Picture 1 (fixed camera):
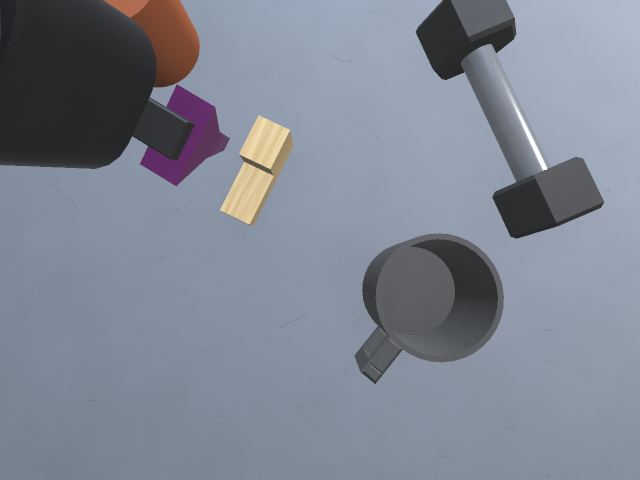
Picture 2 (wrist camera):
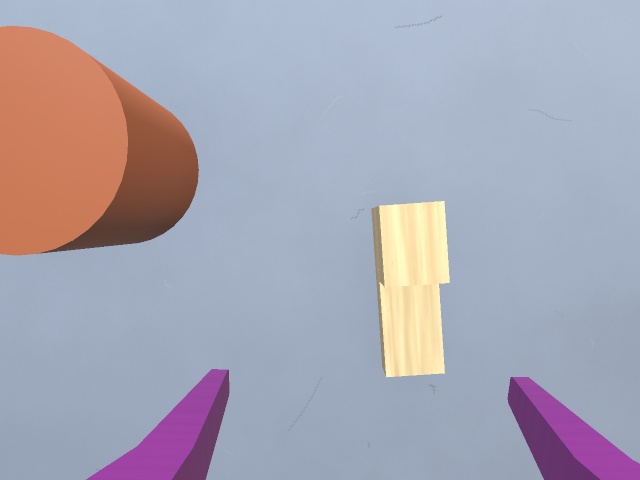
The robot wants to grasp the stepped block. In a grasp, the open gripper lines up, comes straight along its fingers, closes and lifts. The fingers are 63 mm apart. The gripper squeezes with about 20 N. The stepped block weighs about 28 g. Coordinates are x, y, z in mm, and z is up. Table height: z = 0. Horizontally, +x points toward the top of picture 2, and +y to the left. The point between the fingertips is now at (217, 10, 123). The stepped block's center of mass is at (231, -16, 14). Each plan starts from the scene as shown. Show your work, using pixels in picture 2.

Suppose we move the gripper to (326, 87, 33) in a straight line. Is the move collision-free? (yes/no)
Path of the gripper's tip: (368, 384) to (155, 40)
Height above the table: 123 mm to 33 mm
After 73 mm, a finger hits the cylinder at (125, 167).
Answer: no

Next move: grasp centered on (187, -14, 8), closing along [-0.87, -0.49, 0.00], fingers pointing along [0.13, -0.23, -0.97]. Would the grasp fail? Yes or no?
Open fingertips: (366, 308) and (434, 428)
Their height above the table: 8 mm
Way in: clear.
The fingers overlap it by 9 mm from their tips.
They meet a corner or a slope.
That's too steep for friction to hold.
Answer: Yes

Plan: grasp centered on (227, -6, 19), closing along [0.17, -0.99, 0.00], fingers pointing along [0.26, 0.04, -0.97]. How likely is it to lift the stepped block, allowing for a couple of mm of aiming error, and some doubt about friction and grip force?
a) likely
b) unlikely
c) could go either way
Open fingertips: (313, 295) and (458, 271)
Their height above the table: 19 mm
Way in: clear.
The fingers overlap it by 17 mm from their tips.
Width at the pads: 25 mm
Once gripped, the pads press on it head-on.
Weight: about 28 g
Center of mass: (408, 273)
The pads can hold that.
Answer: a
